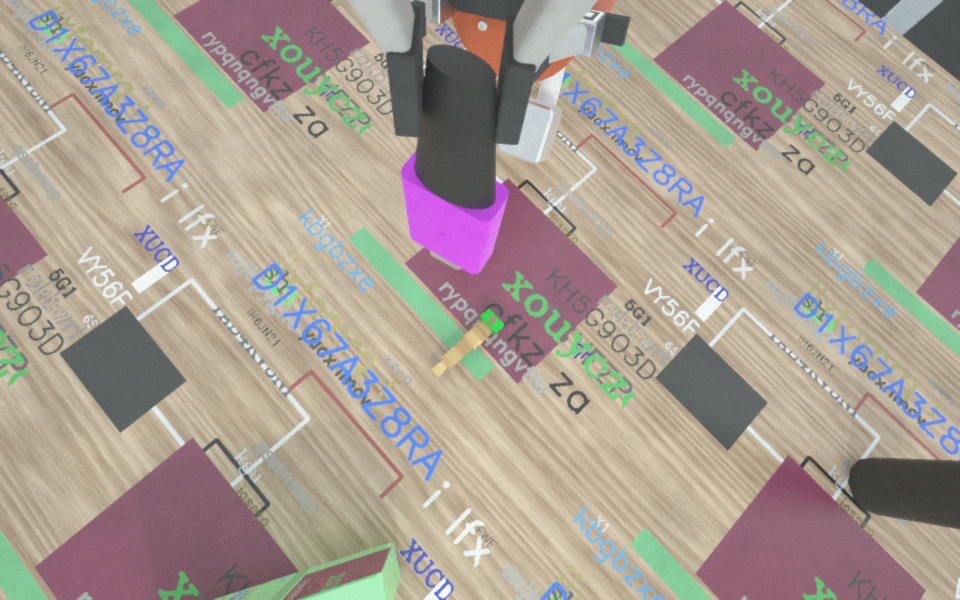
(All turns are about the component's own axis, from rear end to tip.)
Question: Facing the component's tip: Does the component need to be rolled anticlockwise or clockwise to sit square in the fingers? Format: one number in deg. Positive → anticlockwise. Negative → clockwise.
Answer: -29
